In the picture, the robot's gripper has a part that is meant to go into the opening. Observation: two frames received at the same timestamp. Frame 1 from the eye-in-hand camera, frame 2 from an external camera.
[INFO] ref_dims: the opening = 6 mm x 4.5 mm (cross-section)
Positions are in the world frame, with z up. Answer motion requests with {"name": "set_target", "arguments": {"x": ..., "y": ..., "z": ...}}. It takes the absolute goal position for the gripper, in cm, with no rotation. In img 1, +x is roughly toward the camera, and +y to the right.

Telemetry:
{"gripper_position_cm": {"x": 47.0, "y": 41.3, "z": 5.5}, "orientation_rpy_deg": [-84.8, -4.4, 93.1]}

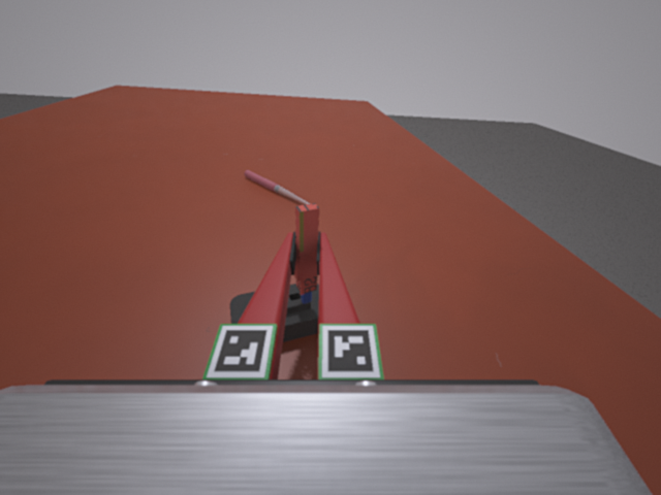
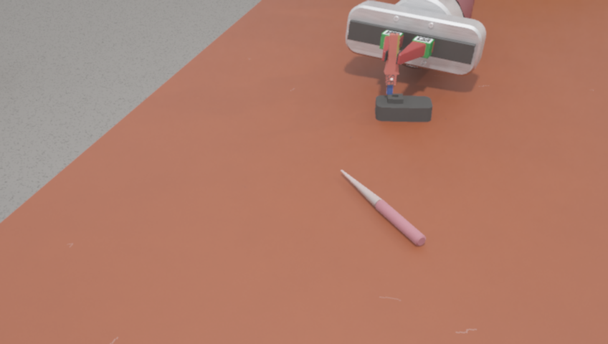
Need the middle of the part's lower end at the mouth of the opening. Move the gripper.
{"name": "set_target", "arguments": {"x": 46.8, "y": 40.7, "z": 5.5}}
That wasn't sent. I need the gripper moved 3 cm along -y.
{"name": "set_target", "arguments": {"x": 47.0, "y": 38.3, "z": 5.5}}
